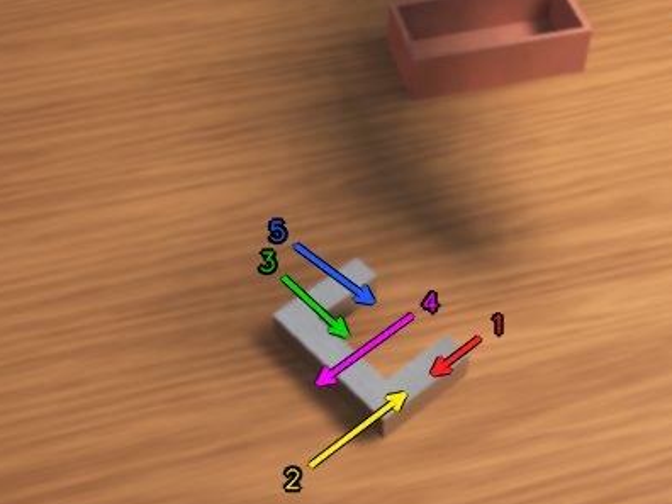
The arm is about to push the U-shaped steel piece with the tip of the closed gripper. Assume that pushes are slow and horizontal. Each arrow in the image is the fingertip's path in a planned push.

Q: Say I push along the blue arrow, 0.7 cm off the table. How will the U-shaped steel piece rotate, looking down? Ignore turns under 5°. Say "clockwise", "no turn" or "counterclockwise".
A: clockwise
